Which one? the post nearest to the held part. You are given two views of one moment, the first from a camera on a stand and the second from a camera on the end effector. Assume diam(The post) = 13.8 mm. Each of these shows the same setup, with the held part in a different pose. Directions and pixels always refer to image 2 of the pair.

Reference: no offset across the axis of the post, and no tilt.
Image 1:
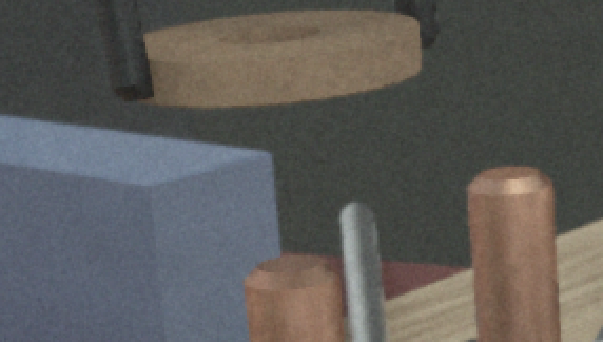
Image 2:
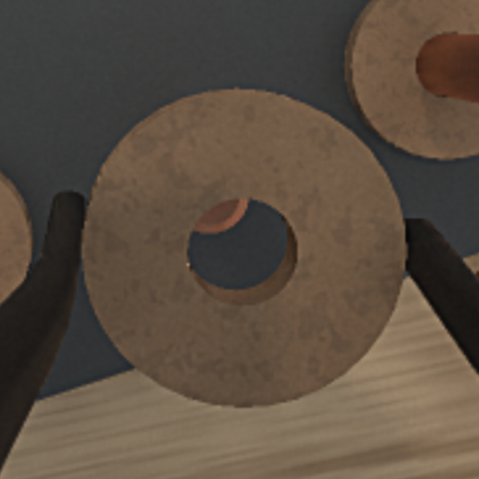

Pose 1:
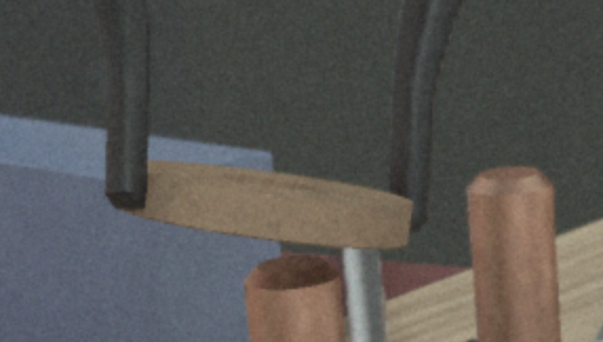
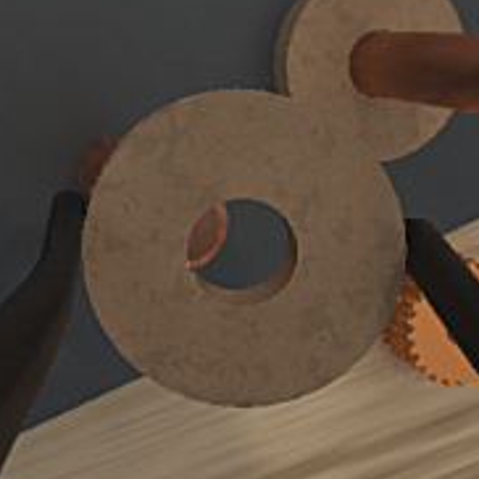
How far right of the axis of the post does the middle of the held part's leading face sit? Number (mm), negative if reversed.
+4
